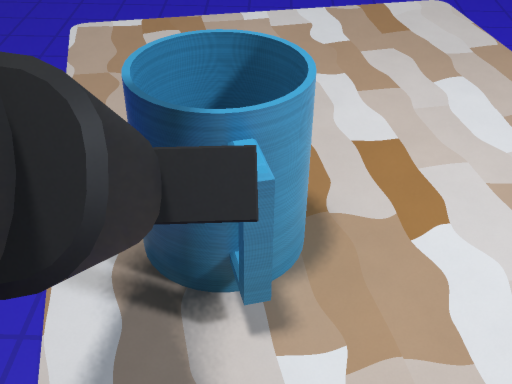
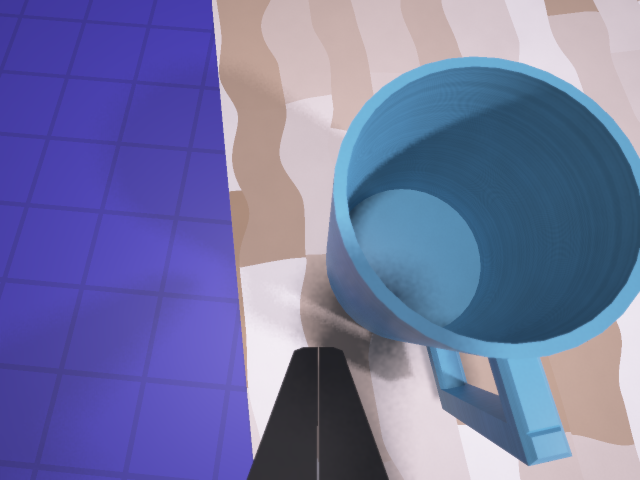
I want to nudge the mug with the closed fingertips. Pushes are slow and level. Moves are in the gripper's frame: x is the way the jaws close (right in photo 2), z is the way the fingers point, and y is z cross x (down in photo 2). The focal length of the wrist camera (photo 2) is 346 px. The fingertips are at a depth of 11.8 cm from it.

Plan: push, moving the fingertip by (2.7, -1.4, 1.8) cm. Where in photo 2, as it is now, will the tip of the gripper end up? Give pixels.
(394, 283)

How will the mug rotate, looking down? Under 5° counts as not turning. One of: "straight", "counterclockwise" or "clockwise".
straight
